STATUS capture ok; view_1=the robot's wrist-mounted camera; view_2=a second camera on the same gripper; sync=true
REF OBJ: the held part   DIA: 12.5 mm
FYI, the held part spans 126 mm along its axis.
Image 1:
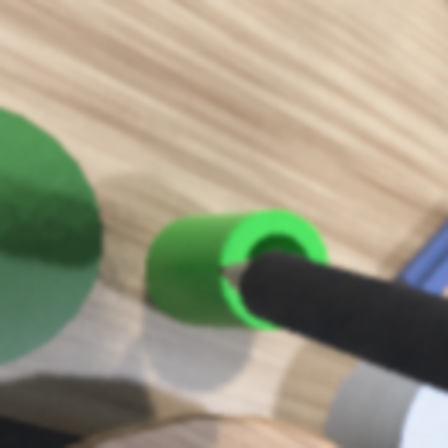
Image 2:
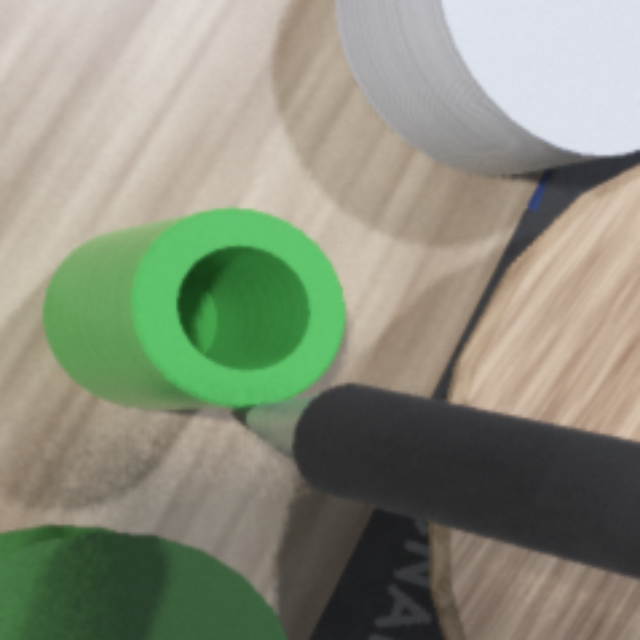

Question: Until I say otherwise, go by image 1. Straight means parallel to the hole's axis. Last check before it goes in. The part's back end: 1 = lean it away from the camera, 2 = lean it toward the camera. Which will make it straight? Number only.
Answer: 1

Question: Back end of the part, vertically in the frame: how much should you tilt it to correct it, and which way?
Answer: 8°, up

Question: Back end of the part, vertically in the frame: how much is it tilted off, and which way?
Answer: 8°, down

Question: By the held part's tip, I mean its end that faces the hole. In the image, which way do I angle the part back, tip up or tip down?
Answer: Tip down

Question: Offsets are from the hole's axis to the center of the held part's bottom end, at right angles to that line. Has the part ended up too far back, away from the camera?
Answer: No

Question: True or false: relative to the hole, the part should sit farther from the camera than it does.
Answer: True

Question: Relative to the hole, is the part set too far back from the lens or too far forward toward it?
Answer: Too far forward toward the lens, 12.5 mm.
